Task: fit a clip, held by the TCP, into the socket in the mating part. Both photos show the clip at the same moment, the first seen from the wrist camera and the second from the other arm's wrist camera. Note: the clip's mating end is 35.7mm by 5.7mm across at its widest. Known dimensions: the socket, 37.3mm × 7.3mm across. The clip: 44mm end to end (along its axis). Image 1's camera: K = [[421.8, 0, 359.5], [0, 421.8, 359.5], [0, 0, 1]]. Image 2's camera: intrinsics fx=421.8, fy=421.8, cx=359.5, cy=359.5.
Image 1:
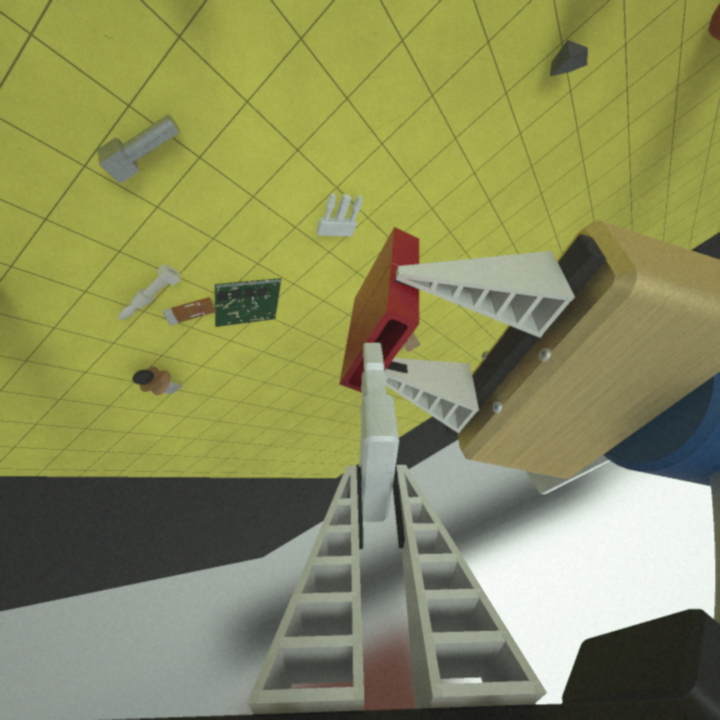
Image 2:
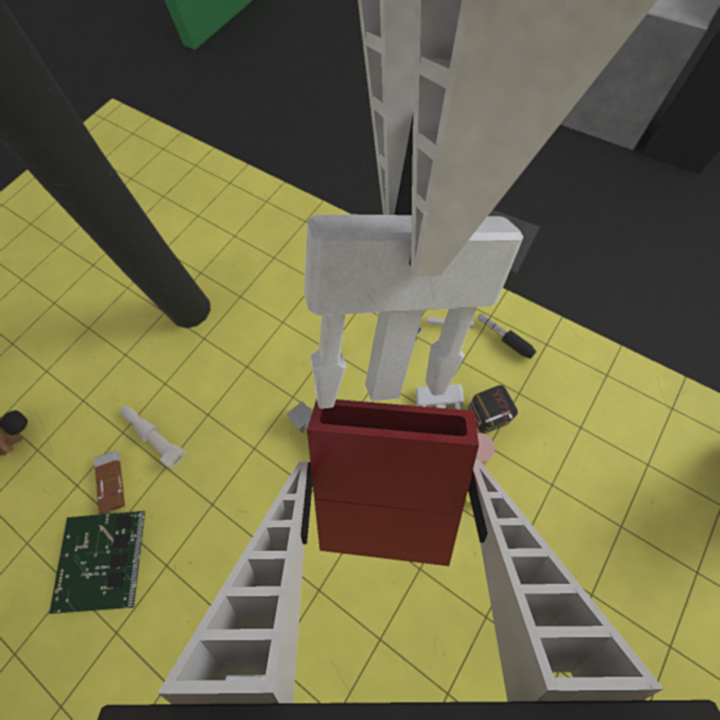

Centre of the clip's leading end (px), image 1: (369, 379)
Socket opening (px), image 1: (375, 356)
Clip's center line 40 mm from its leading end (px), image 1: (376, 474)
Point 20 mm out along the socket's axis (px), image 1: (371, 398)
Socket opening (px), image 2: (392, 419)
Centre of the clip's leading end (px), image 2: (381, 392)
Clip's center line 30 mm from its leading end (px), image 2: (405, 288)
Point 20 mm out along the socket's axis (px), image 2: (396, 356)
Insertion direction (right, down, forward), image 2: [0.00, 0.80, 0.59]
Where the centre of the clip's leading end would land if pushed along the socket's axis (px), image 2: (380, 418)
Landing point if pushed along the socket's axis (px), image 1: (371, 361)
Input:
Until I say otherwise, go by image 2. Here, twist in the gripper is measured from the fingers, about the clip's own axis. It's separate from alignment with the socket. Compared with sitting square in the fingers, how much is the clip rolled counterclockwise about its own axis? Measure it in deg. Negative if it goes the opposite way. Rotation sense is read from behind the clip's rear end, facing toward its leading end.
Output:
-1
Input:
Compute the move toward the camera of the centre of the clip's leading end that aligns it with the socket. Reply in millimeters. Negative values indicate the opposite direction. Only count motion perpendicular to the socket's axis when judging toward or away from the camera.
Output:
0.3
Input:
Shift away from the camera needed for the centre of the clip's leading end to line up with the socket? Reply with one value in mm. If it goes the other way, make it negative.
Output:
-0.3
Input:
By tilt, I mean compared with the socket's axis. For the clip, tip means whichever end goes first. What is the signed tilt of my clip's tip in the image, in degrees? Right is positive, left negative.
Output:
-8°
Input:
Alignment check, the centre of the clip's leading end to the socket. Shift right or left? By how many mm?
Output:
Right, 3.1 mm
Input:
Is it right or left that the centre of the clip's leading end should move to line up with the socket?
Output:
Right
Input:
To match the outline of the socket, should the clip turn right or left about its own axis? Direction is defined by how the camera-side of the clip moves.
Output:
Left
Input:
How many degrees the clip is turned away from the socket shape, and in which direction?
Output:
22° counterclockwise
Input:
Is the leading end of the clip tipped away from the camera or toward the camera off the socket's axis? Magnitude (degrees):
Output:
Away, 5 deg
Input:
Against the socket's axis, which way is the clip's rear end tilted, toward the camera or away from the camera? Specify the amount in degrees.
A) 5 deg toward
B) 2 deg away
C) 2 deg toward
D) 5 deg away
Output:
A
